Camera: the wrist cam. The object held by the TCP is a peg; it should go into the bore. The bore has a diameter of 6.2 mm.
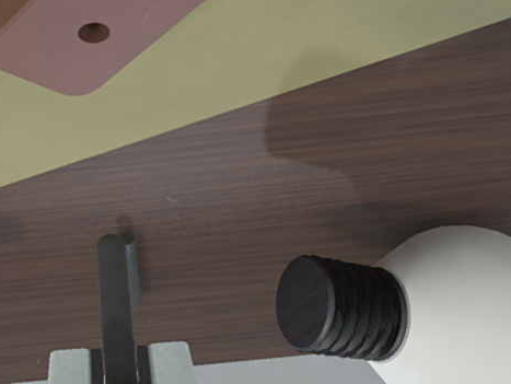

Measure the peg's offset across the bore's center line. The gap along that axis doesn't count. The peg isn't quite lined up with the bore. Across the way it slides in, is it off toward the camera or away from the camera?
toward
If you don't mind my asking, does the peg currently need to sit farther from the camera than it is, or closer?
farther
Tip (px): x=109, y=235
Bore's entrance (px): x=93, y=33
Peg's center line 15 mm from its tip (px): x=117, y=330
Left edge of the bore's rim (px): x=77, y=34
